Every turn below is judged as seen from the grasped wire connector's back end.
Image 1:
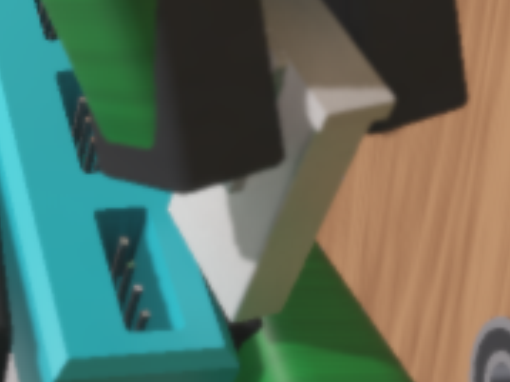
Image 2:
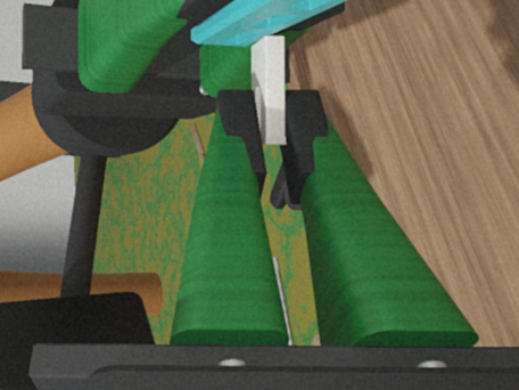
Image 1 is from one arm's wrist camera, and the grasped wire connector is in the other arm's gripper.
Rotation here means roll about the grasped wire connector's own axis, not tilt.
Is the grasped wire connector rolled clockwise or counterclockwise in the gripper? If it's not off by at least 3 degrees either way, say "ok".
Clockwise

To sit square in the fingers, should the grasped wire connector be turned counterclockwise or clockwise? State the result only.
Counterclockwise
